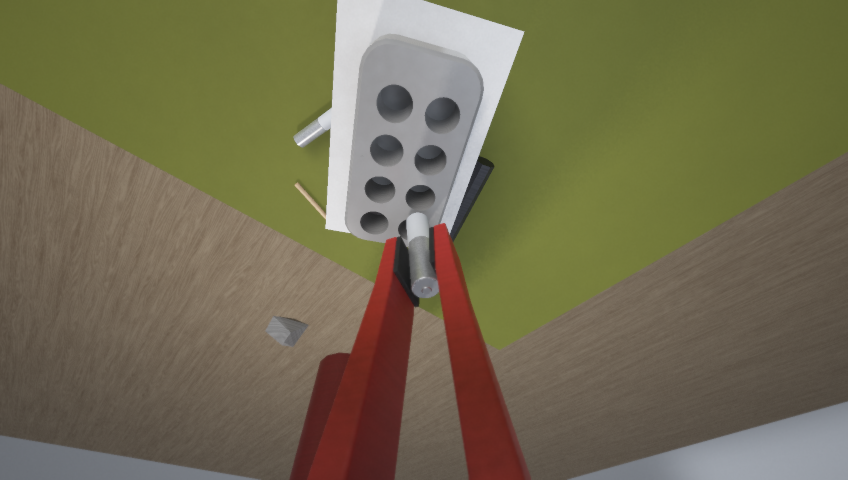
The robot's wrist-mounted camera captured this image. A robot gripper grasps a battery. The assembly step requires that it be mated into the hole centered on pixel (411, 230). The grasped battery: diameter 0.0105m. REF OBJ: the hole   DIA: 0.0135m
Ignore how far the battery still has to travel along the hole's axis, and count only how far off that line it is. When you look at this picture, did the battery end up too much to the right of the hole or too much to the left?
right

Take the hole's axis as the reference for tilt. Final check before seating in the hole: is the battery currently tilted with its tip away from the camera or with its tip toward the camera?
It is tilted with its tip 2.6° away from the camera.

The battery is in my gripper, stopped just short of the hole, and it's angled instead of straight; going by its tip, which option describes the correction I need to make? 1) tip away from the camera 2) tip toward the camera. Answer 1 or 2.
2

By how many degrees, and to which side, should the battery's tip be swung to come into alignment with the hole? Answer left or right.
3.7 degrees, right

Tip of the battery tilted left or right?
Left

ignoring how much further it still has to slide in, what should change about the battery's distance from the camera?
make it farther
